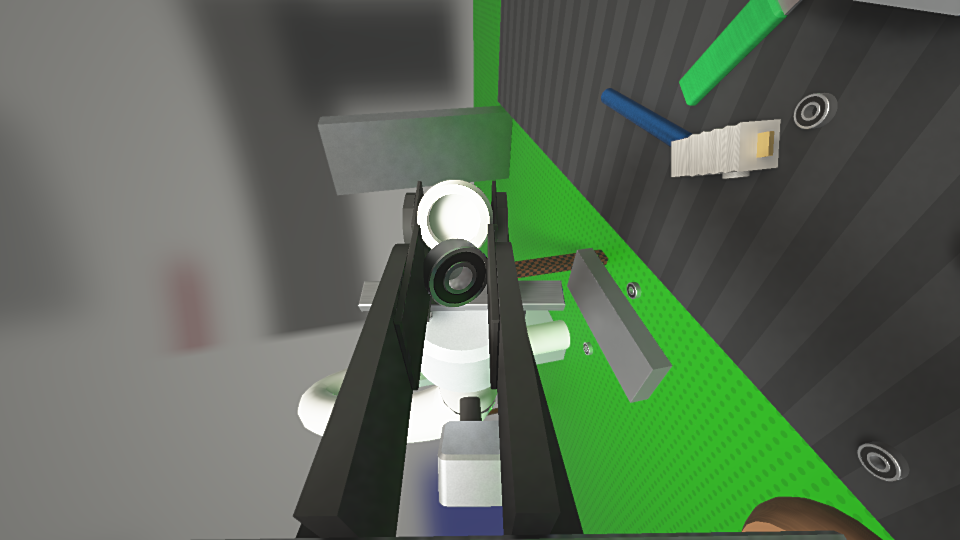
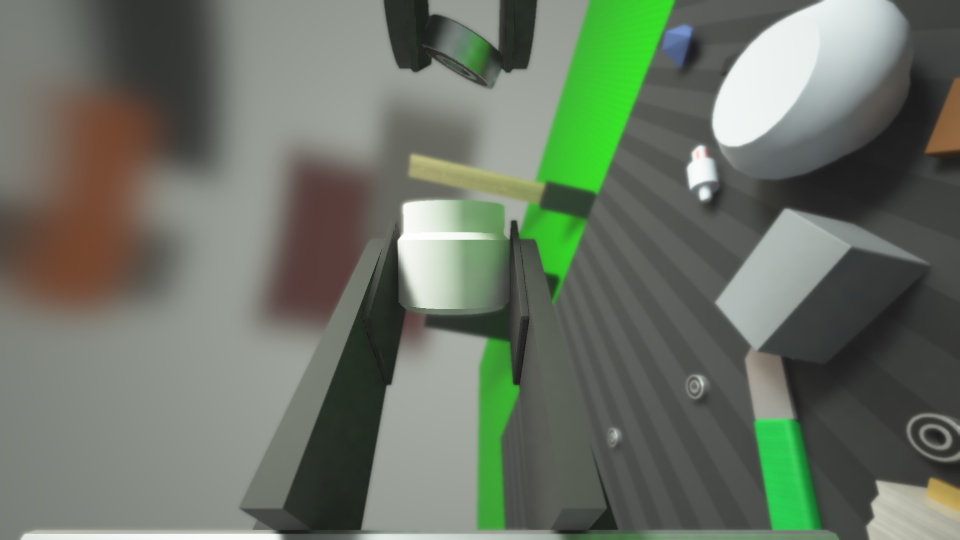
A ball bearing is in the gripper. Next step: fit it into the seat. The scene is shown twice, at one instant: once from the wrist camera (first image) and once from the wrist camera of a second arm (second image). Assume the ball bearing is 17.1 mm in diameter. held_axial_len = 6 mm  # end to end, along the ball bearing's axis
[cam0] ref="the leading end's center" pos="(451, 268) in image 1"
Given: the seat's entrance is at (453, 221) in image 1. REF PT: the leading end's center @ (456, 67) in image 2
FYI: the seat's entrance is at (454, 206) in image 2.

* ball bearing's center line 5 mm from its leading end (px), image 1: (459, 277)
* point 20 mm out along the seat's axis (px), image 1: (448, 228)
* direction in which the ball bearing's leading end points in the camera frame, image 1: [-0.46, -0.43, 0.78]
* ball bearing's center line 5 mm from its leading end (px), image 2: (467, 43)
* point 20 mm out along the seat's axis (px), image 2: (454, 121)
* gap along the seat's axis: 28 mm
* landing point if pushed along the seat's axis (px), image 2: (457, 201)
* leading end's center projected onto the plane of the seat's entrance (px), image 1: (457, 249)

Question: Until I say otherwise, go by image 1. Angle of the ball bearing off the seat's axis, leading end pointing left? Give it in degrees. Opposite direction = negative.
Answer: 27

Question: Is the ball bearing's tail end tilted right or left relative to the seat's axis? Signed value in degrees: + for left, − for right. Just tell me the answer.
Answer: -27

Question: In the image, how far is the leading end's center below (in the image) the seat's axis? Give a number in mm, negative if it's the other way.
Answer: 10

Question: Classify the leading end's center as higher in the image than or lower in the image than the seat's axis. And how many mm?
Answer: 10 mm lower

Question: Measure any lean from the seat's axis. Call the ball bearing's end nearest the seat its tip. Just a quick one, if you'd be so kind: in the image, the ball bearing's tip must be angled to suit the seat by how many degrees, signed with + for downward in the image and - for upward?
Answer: +14°

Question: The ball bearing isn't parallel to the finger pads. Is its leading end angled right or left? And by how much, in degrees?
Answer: 27° left
